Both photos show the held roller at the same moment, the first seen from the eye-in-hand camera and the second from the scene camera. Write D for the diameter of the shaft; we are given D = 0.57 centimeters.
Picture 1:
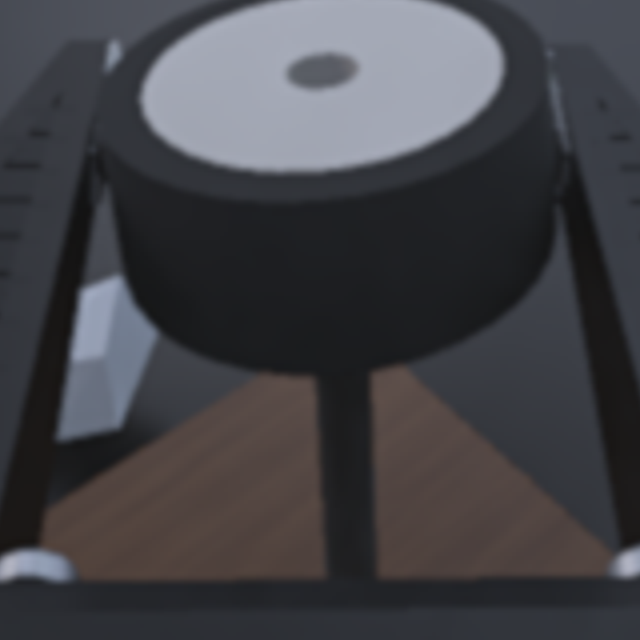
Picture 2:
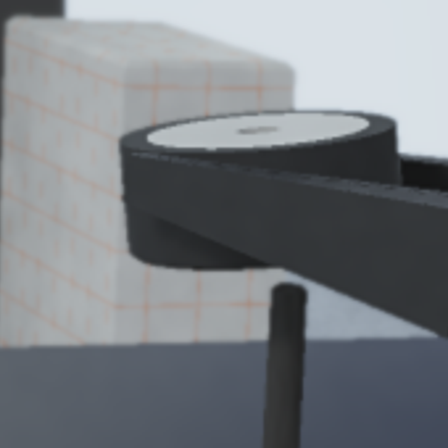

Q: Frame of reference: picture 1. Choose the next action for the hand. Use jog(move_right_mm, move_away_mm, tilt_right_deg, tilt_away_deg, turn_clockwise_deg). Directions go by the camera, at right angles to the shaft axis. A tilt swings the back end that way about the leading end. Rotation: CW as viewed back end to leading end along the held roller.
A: jog(-0.3, -4.1, 3, -7, 0)
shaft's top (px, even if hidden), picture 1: [339, 306]
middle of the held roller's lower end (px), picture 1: [340, 231]
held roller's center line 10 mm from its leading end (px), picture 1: [330, 141]
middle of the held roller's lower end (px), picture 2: [267, 245]
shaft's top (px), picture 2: [289, 284]
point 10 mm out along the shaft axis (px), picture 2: [293, 219]
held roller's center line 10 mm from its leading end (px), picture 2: [262, 179]
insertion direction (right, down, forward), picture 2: [-0.07, 0.97, 0.22]
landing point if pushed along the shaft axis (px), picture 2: [265, 281]
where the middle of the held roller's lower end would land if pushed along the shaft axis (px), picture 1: [341, 275]
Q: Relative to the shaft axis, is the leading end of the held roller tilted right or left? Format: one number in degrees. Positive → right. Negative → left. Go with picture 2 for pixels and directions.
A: +7
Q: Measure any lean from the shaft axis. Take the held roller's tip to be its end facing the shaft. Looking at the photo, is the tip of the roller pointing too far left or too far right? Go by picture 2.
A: It's pointing too far right.
